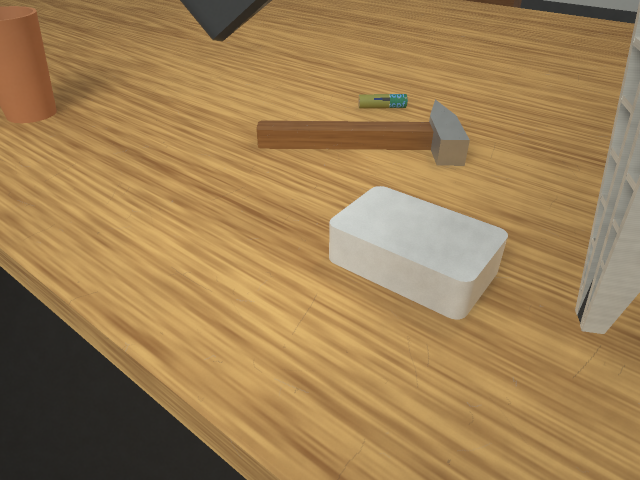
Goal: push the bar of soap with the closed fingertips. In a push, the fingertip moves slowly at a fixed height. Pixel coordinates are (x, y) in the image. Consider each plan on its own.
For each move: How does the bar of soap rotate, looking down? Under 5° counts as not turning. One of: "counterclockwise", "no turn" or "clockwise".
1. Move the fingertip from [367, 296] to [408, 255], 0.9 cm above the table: no turn
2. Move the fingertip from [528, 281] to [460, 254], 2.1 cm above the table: no turn
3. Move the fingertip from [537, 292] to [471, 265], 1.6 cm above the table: no turn
